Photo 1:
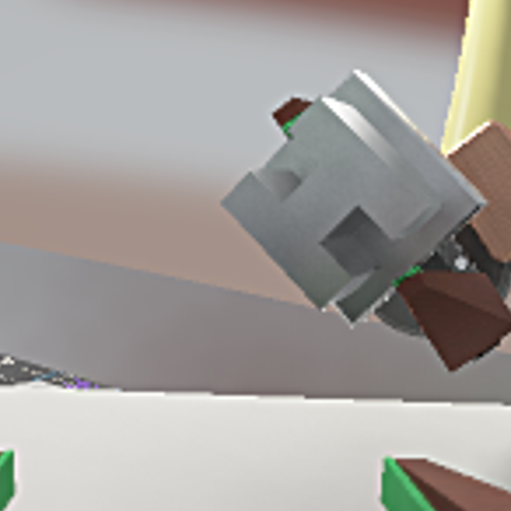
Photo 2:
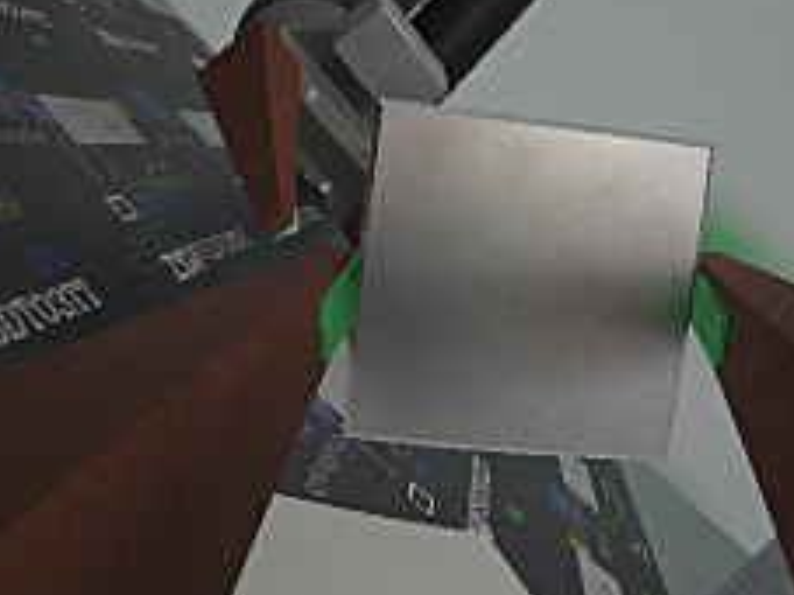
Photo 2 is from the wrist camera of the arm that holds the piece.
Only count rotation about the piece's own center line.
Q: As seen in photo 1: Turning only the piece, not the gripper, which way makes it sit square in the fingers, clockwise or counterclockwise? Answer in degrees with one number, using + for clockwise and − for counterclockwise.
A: 6
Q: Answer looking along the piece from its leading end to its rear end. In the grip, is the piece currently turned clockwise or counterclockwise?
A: counterclockwise
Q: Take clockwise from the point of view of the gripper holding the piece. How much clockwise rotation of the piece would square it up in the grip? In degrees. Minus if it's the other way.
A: -6
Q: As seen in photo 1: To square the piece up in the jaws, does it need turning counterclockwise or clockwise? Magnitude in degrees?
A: clockwise, 6 degrees
